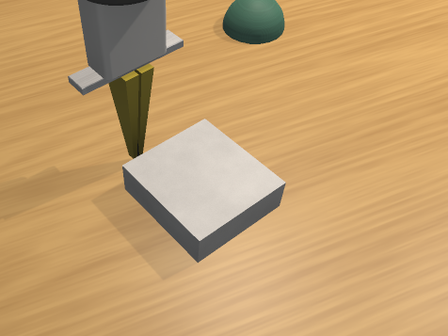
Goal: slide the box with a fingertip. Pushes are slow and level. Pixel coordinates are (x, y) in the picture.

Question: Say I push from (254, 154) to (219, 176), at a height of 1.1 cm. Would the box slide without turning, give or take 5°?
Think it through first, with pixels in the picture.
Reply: In the picture, it goes mostly left.
The center of mass is at (201, 185).
The push's line passes through the center of mass.
Pushing left, through the center of mass, slides it with almost no turn.
Answer: Yes
